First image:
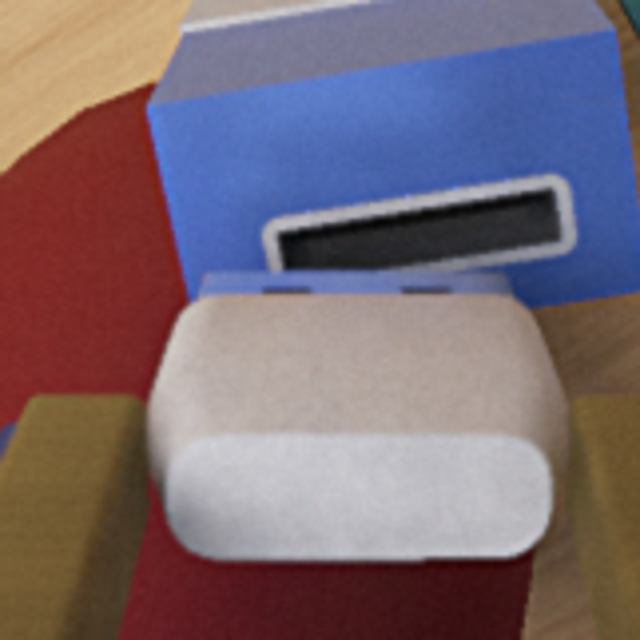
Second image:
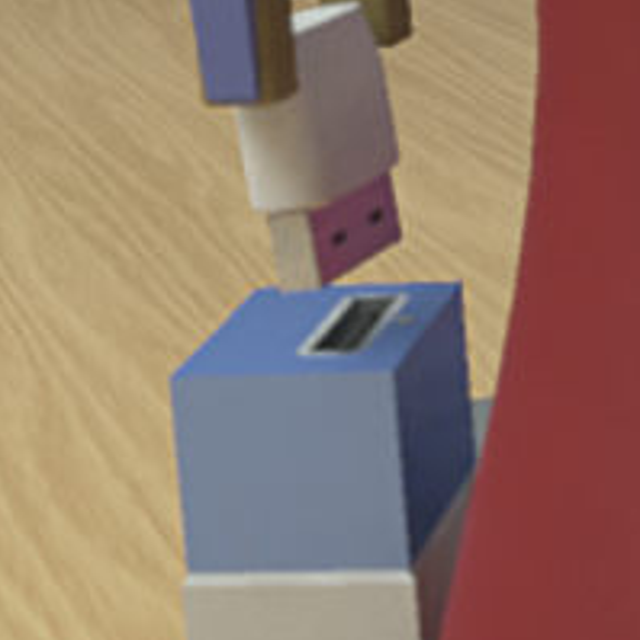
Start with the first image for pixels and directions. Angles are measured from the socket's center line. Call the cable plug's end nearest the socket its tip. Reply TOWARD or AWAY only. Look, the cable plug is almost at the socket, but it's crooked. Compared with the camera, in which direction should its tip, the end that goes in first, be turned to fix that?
TOWARD
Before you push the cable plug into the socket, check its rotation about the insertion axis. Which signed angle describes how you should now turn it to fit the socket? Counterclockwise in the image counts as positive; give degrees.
+10°
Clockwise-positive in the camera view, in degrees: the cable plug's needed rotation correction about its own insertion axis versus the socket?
-10°
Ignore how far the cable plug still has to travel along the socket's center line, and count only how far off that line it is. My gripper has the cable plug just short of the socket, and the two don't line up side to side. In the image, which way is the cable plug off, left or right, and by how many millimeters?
Left, 5.2 mm
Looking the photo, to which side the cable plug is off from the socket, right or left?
Left
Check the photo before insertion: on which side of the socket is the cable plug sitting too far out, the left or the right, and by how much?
The left, 5.2 mm
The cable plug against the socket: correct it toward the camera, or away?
toward the camera
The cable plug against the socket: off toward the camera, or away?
away
